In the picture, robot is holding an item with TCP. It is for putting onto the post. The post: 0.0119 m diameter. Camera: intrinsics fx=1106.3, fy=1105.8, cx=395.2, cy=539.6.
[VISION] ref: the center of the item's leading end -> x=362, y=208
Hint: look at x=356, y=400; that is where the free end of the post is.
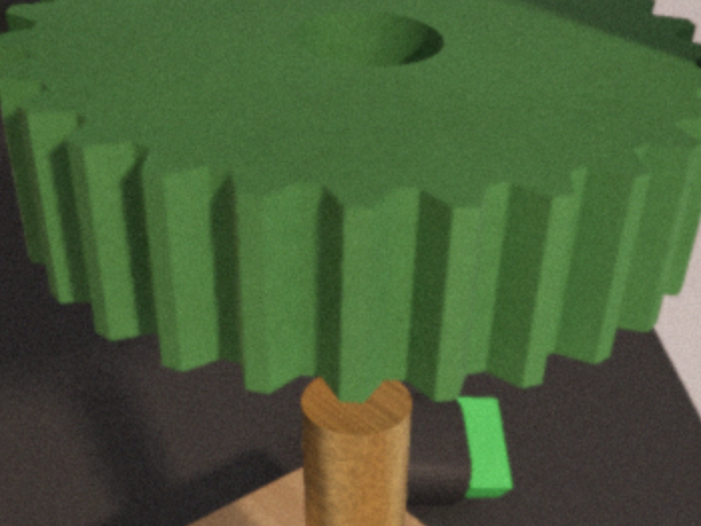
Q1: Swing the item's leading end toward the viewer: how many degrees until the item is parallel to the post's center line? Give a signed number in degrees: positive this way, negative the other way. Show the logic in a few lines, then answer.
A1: If it were straight, the item would be seen about 63° from end-on
It's seen about 63° from end-on
Its rear end leans 63 - 63 = 0°
=> 0
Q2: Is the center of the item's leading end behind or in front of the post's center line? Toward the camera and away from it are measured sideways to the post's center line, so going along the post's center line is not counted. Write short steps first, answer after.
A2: Leading end at x=362, y=208, post at x=356, y=400
Gap along the axis ≈ 24.6 mm
Pushed straight on, it lands at x=358, y=427
Its miss has a component of 26.2 px toward the viewer
Scale that way ≈ 5.72 px/mm
Offset = 26.2 / 5.72 = 4.6 mm
=> In front
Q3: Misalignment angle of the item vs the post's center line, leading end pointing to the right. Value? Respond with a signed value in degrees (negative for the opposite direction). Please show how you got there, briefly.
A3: Leading end at x=362, y=208
10 mm back along its center line: x=366, y=96
If it were straight, that would be at x=364, y=96
The difference has a component of 2.2 px to the right
At about 12.05 px/mm, that's 2.2 / 12.05 = 0.2 mm
Its rear end leans asin(0.2 / 10) = 1° that way, so its leading end points to the left
=> -1
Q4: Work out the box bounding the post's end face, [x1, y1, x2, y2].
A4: [301, 369, 411, 435]
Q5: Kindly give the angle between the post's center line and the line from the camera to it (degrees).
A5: 54°
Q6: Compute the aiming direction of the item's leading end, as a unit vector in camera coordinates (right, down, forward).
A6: [-0.05, 0.72, 0.69]
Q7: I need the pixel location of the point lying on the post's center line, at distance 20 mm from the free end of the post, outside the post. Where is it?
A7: x=359, y=230
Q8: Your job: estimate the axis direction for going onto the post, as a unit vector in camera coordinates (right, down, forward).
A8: [-0.04, 0.72, 0.69]
